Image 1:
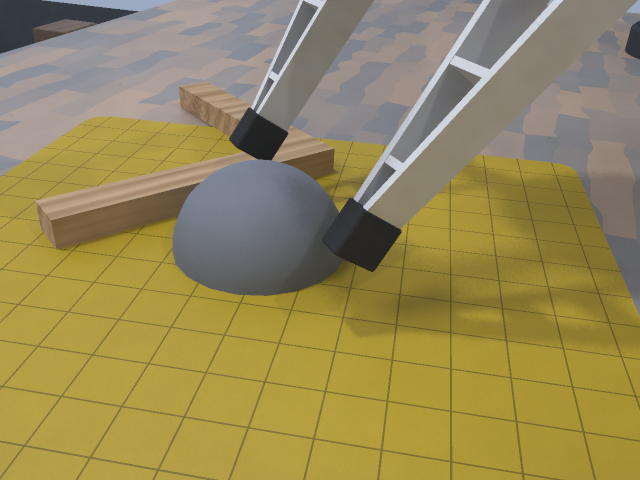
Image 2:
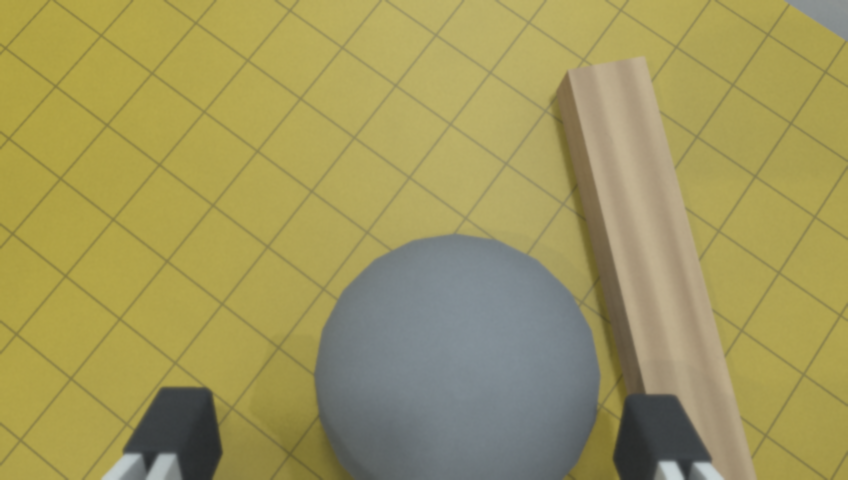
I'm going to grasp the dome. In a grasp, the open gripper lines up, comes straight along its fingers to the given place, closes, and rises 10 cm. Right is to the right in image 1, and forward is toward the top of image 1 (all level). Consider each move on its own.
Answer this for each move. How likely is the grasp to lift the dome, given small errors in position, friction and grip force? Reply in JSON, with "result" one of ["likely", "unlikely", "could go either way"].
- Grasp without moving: {"result": "unlikely"}
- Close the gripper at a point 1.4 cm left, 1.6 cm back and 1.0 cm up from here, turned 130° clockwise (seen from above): {"result": "unlikely"}
